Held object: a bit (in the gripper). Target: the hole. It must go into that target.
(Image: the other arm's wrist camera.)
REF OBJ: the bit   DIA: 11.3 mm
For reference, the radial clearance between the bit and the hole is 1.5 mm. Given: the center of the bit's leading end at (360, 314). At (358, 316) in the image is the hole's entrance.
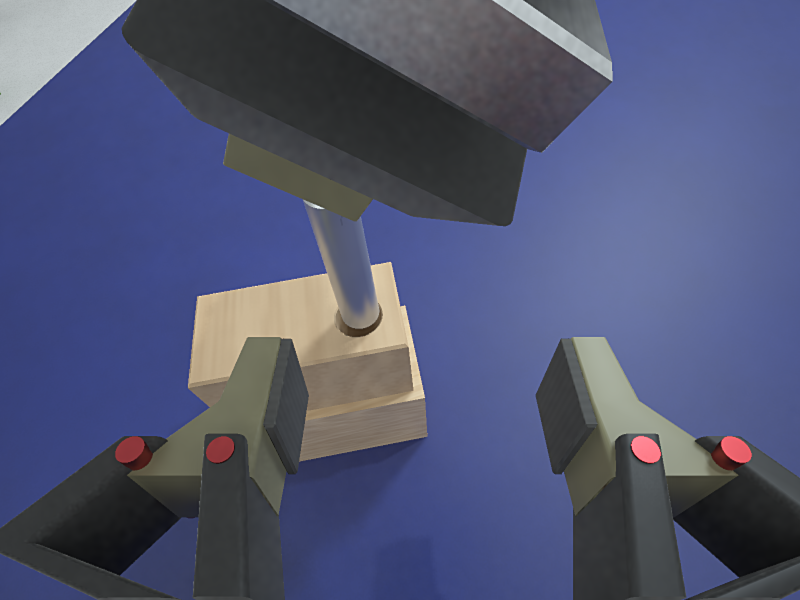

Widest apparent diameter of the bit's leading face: 30 px
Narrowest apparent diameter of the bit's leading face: 25 px
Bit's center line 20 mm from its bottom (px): (350, 273)
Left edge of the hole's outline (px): (335, 322)
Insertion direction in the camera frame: [0.07, 0.56, 0.83]
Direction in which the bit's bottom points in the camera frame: [0.07, 0.56, 0.83]
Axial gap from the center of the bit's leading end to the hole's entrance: 0.002 m
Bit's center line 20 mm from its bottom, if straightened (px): (350, 273)
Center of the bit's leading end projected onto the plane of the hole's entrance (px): (361, 318)

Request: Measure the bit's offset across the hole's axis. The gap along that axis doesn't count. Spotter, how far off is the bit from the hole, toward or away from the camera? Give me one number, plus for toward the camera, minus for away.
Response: +1 mm

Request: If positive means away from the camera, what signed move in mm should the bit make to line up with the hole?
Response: +1 mm

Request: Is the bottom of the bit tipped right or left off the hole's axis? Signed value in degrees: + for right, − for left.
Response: 0.0

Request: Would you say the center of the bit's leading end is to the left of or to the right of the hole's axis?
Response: Right

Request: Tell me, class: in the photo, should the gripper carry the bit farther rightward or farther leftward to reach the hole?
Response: It should carry it farther leftward.
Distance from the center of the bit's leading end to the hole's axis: 0.001 m
